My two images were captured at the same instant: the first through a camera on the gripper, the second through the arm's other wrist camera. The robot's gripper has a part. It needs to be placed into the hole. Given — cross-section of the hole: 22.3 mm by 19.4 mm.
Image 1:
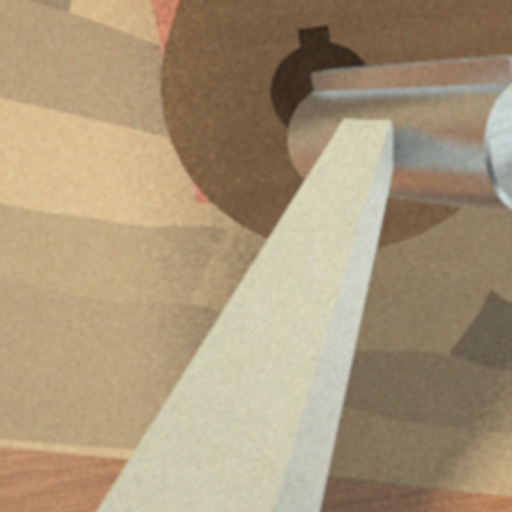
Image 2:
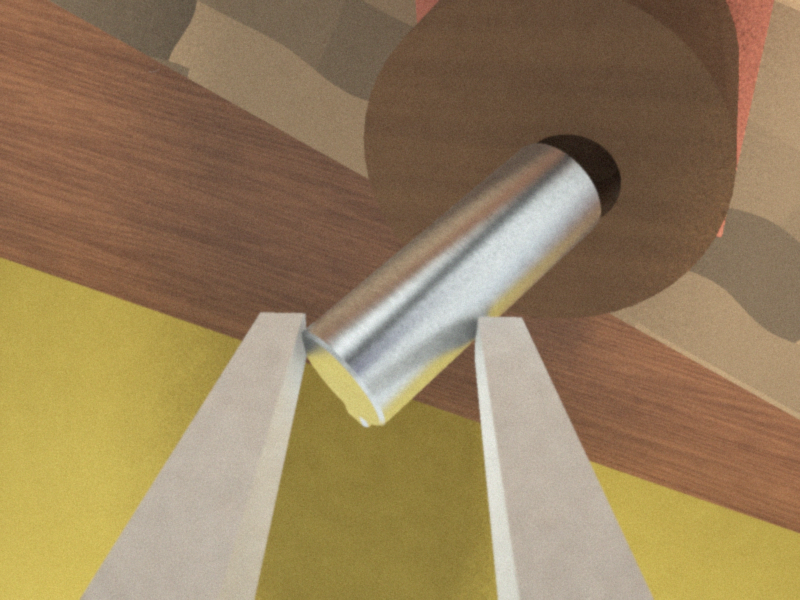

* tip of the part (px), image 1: (332, 138)
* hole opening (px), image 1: (322, 91)
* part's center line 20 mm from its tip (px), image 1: (399, 140)
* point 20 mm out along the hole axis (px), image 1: (334, 127)
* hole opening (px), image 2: (567, 181)
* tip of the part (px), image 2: (558, 187)
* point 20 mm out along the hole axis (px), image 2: (546, 240)
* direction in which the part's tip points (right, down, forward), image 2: [0.71, -0.62, 0.33]
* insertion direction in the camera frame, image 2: [0.34, -0.60, 0.72]
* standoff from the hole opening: 11.4 mm
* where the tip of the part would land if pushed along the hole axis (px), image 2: (570, 156)
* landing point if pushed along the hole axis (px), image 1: (326, 117)

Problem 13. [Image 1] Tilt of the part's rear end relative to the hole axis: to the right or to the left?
right

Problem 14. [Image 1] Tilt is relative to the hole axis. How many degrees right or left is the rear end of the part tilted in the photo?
30° right.

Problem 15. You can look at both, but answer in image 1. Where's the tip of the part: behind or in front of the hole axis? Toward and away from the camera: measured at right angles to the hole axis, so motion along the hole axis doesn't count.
behind

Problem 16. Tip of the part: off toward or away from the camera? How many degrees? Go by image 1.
Away, 10°

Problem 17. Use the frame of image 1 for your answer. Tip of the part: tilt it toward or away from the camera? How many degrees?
Toward, 10°

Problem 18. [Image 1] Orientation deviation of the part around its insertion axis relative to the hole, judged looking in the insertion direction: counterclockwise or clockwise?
clockwise

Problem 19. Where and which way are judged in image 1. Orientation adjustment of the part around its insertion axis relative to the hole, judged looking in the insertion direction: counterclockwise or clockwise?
counterclockwise

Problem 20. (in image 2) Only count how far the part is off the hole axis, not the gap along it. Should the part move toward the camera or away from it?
away

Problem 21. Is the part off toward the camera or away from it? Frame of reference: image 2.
toward
